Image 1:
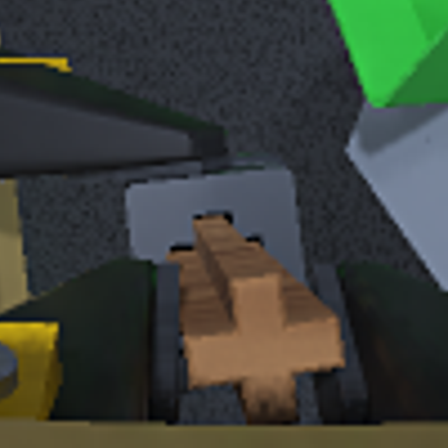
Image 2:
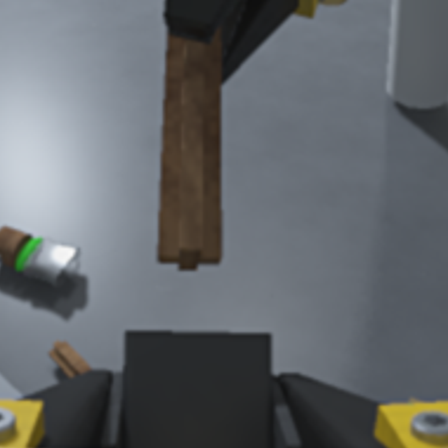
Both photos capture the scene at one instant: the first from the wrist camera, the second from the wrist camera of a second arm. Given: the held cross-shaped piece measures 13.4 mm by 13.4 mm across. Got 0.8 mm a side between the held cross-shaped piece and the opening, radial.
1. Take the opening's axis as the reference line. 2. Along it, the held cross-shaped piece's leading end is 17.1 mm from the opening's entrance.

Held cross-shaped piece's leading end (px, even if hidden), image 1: [212, 261]
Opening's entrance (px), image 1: [218, 259]
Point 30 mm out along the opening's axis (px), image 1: [223, 282]
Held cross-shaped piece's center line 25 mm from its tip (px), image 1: [224, 282]
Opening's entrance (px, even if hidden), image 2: [195, 344]
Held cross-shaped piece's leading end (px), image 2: [189, 261]
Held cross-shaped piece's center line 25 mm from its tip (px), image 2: [190, 155]
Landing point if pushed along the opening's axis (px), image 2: [188, 343]
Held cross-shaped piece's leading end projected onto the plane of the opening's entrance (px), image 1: [210, 250]

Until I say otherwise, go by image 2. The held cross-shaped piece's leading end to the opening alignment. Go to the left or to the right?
Right

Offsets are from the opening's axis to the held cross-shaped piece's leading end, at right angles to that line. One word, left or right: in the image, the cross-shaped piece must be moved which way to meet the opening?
right

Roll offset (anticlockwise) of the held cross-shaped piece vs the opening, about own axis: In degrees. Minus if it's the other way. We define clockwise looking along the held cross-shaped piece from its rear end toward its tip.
+1

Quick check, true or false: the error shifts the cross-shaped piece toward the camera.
True

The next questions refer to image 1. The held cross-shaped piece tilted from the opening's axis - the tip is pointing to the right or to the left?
Left
